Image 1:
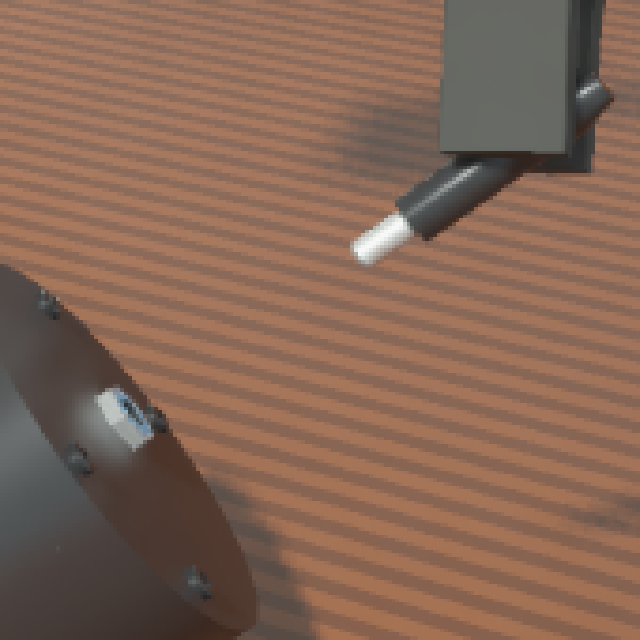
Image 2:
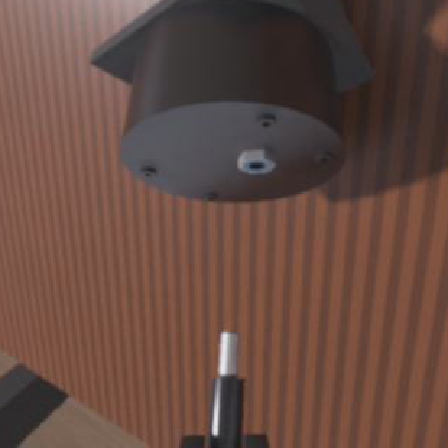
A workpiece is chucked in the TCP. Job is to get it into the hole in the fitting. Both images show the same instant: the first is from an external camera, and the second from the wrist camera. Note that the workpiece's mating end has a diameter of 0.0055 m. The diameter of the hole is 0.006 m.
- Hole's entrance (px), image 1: [132, 412]
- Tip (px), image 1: [358, 258]
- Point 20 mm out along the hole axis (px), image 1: [221, 350]
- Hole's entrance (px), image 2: [256, 166]
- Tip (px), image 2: [231, 331]
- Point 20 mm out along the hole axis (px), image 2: [257, 223]
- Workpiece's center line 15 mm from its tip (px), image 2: [227, 395]
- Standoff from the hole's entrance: 50 mm
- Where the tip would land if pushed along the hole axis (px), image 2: [234, 168]
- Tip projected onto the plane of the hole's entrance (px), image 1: [124, 419]

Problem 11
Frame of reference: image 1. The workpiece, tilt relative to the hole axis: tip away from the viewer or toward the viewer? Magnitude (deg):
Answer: 2.1° away

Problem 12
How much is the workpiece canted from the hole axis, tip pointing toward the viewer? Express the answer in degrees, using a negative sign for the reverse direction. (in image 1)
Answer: -2.1

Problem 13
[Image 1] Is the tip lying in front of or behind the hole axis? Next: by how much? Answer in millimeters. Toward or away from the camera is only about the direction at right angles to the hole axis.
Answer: 8 mm in front

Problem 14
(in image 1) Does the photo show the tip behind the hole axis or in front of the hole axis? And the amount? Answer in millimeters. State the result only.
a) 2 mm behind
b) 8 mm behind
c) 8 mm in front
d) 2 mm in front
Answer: c
